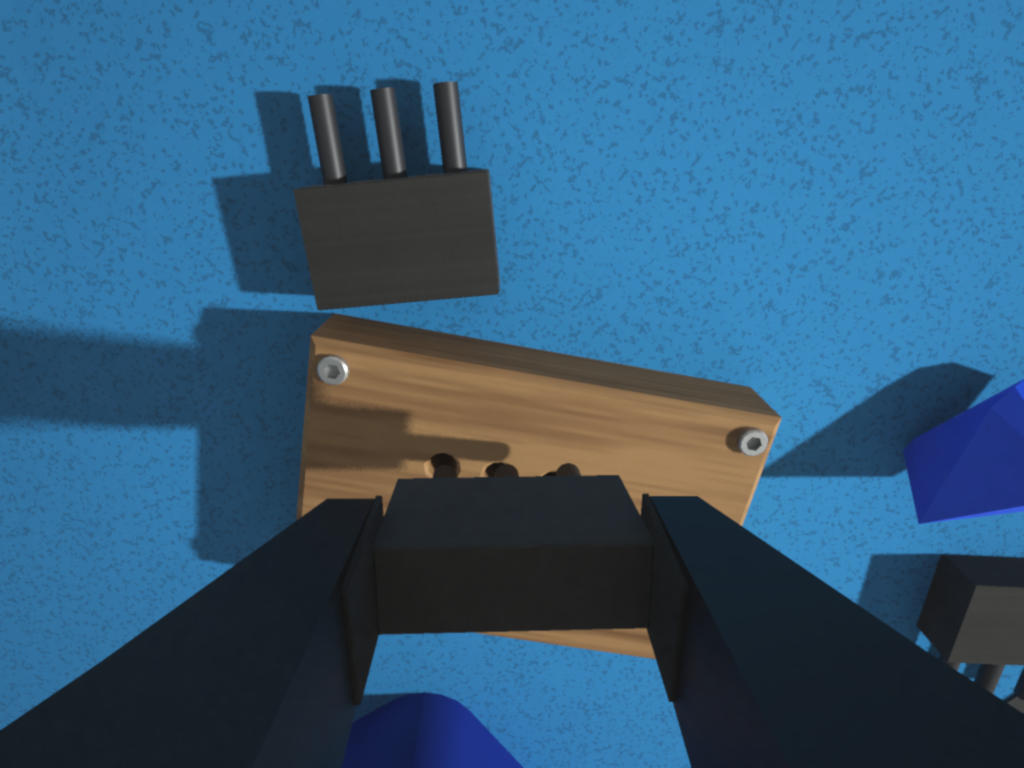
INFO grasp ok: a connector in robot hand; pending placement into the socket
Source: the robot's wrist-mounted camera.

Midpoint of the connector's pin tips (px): [506, 475]
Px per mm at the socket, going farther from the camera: 4.2
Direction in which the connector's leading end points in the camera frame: [-0.03, -0.24, 0.97]
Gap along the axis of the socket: 9.2 mm
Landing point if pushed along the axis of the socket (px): [506, 453]
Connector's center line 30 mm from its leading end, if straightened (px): [506, 572]
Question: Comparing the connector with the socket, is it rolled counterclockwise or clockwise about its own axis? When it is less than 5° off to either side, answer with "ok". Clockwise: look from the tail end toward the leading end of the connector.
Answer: Counterclockwise
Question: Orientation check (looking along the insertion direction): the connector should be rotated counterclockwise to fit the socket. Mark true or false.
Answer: False
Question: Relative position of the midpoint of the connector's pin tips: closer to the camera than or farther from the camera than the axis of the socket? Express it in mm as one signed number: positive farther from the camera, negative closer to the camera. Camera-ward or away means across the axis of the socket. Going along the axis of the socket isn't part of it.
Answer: -5.4
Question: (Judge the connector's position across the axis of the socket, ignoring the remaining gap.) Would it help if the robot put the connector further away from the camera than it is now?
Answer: Yes
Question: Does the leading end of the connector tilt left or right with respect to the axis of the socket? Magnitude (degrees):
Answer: Left, 2°
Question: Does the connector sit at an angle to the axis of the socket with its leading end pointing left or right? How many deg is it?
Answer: Left, 2°
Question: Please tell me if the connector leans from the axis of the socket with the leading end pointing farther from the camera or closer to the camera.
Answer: Farther
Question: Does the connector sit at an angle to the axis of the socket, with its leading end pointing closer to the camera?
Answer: No
